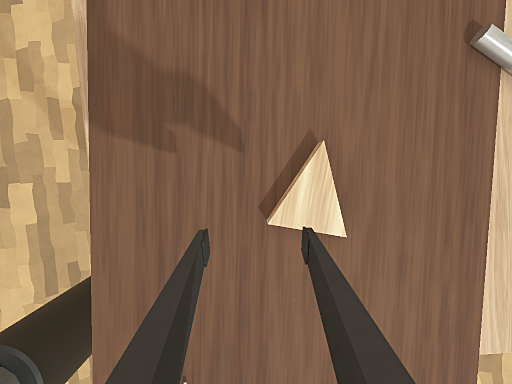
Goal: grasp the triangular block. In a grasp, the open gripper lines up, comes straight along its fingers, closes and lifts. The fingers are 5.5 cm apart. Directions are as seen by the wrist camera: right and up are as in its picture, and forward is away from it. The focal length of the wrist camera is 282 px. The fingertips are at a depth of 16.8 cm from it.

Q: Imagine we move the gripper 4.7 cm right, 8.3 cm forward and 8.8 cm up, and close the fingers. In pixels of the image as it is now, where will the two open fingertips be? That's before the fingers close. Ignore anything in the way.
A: (278, 125) and (339, 124)

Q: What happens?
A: The fingers miss it, and close on air.
